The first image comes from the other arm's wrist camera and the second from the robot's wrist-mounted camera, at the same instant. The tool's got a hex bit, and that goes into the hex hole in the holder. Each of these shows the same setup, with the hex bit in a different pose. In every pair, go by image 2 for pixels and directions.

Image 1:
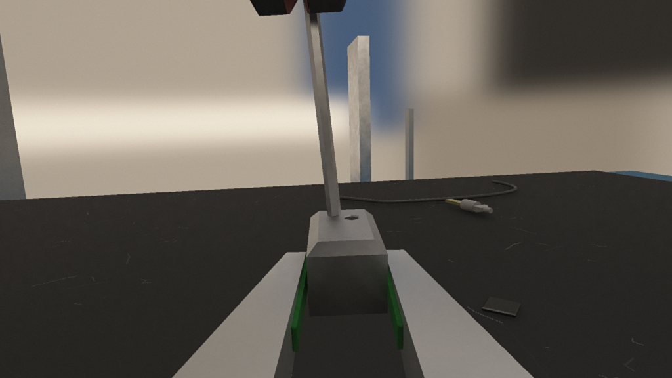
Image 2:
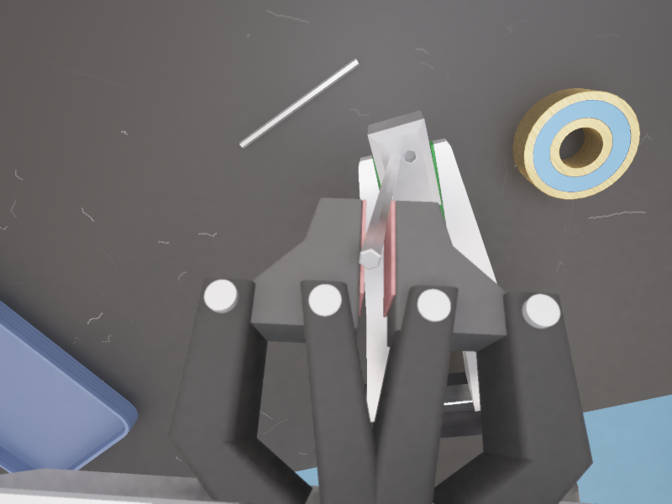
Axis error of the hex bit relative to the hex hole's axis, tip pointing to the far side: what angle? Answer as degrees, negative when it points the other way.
5
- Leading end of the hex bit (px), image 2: (395, 157)
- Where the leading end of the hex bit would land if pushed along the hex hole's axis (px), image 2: (395, 157)

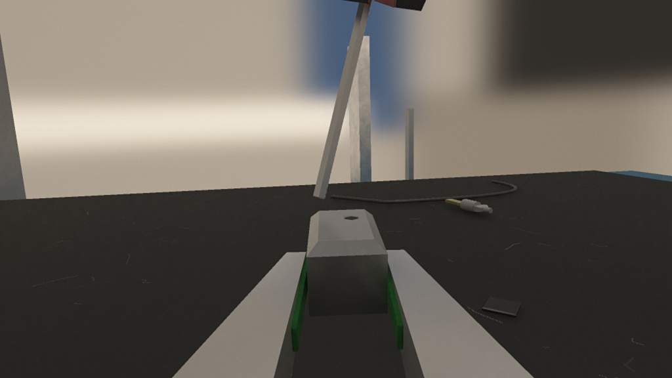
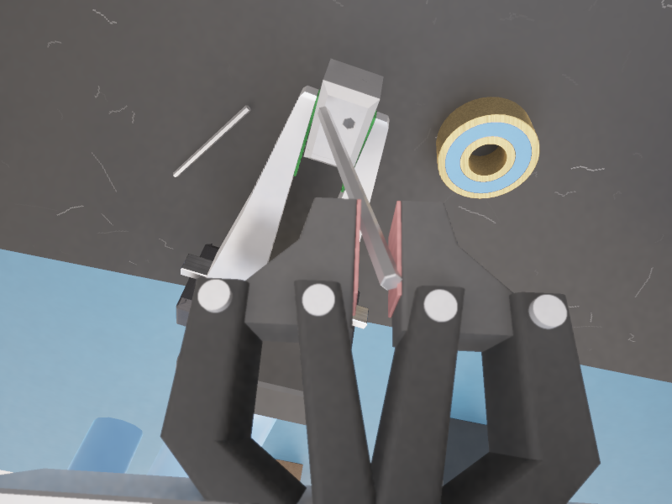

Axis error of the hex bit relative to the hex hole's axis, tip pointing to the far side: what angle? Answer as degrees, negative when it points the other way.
13
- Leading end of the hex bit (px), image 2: (323, 111)
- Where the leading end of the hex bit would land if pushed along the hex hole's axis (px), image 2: (325, 103)

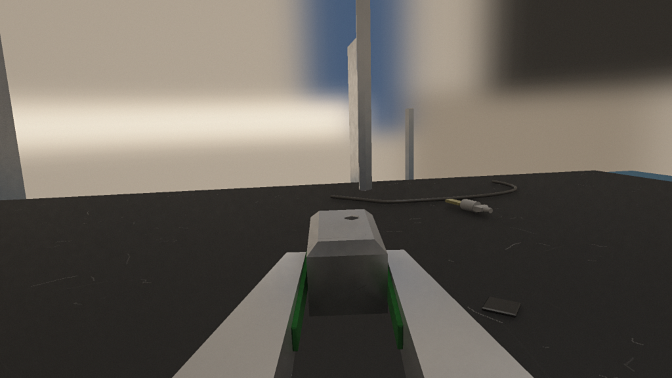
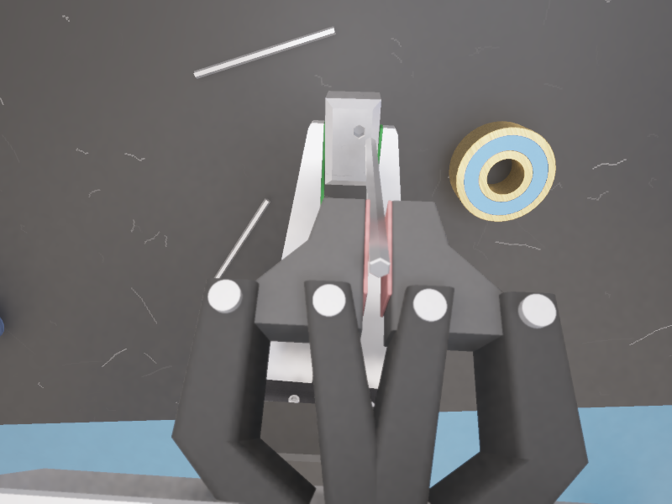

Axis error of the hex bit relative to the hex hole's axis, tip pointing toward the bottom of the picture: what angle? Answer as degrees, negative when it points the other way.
0
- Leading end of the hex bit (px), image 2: (370, 142)
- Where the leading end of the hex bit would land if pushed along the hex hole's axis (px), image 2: (369, 136)

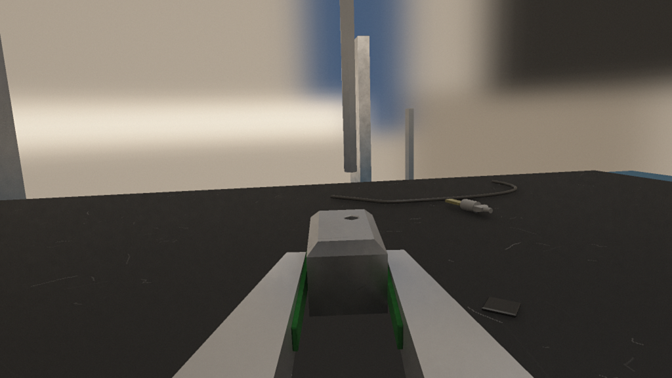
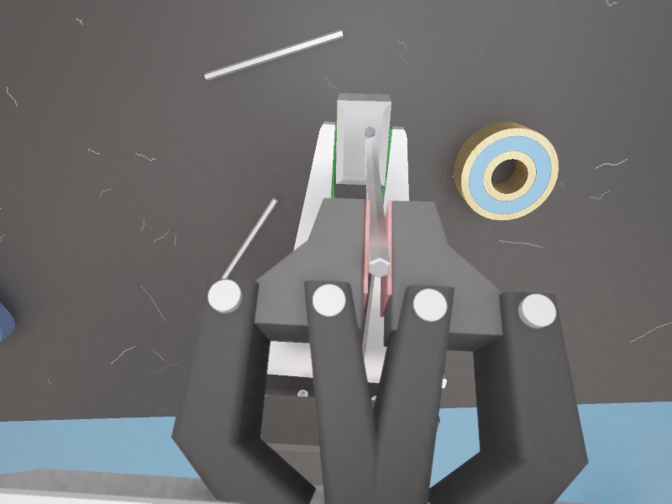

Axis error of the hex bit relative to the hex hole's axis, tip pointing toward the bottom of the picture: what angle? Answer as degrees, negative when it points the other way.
0
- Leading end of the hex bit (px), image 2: (370, 142)
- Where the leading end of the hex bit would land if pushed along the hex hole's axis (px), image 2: (369, 133)
